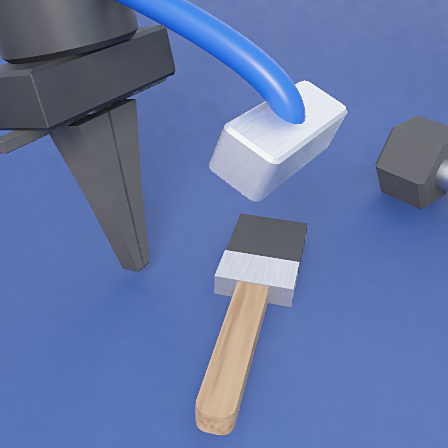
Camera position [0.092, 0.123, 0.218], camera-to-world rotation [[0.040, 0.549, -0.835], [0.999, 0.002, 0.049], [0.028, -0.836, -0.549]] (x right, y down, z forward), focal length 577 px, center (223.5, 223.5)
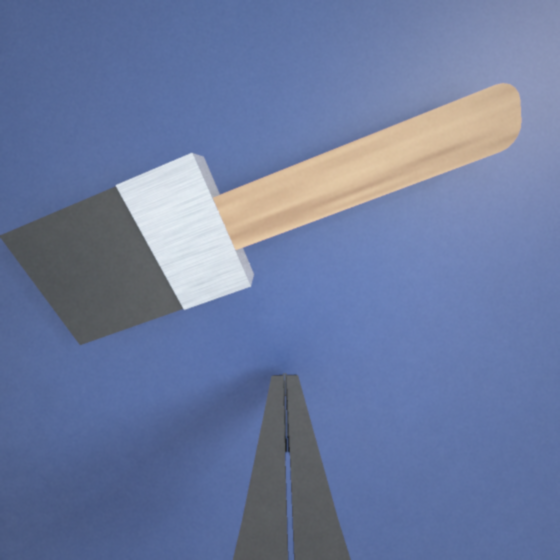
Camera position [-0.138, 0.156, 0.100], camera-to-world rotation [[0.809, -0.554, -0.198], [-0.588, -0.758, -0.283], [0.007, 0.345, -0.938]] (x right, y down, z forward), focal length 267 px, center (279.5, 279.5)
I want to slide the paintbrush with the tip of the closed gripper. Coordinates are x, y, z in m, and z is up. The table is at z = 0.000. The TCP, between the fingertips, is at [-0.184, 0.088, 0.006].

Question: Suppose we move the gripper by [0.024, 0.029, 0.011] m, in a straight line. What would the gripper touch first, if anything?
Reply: Nothing

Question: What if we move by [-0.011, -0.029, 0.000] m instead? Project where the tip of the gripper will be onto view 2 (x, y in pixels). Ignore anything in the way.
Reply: [301, 432]
